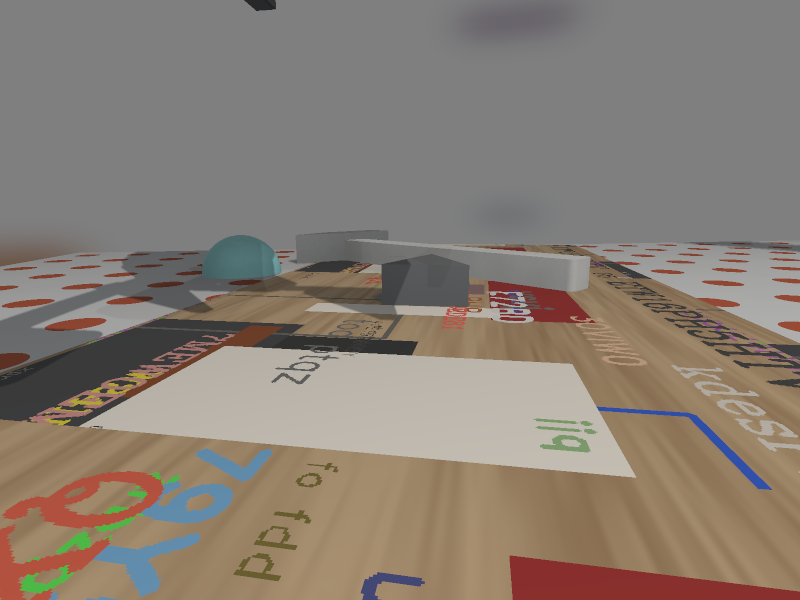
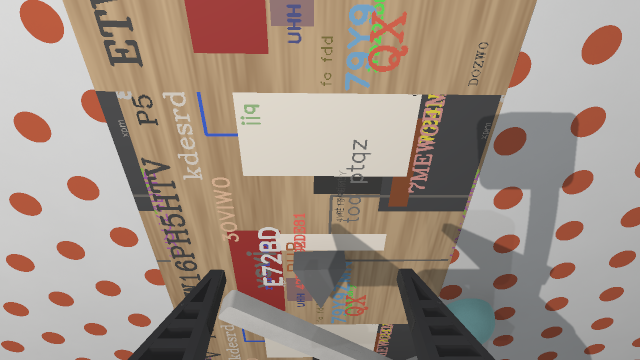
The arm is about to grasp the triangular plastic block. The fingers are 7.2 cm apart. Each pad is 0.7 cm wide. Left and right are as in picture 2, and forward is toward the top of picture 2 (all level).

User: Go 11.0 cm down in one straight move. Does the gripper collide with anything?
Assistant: Yes
